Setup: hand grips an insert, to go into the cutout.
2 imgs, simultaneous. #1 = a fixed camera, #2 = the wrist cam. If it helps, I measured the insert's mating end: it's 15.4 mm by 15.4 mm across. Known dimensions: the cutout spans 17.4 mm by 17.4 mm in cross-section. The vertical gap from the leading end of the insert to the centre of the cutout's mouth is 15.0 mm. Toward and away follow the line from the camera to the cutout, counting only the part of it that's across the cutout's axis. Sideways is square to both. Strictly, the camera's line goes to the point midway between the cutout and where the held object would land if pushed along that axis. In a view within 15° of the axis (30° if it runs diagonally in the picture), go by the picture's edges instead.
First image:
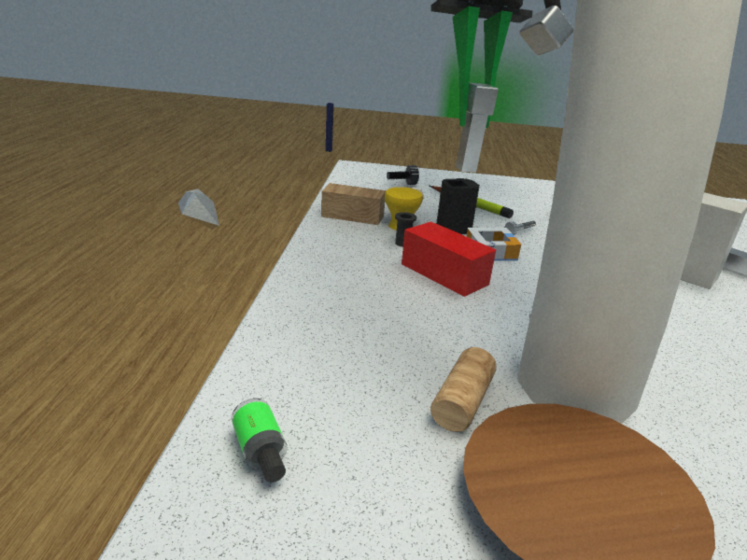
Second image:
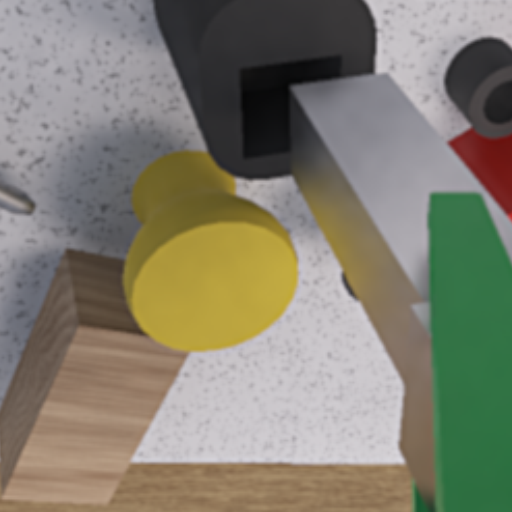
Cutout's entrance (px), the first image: (457, 183)
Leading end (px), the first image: (465, 169)
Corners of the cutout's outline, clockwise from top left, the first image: (445, 180), (461, 180), (469, 186), (452, 186)
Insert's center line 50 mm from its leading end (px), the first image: (476, 116)
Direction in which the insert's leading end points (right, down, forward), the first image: [-0.12, 0.88, 0.46]
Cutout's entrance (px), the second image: (291, 108)
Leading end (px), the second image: (338, 125)
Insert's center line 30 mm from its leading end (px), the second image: (411, 234)
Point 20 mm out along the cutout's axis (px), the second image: (327, 174)
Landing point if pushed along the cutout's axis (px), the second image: (310, 78)
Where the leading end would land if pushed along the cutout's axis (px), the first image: (463, 184)
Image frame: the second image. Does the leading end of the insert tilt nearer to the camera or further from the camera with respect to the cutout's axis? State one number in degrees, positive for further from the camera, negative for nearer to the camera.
+3
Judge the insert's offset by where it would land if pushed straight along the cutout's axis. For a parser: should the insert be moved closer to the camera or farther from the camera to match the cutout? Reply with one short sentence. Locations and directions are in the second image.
It should be moved farther from the camera.
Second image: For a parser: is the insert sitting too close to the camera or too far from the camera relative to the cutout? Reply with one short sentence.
It is too close to the camera.
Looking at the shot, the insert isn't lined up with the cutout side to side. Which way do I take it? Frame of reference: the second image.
Left
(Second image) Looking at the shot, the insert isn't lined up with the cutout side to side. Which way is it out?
Right
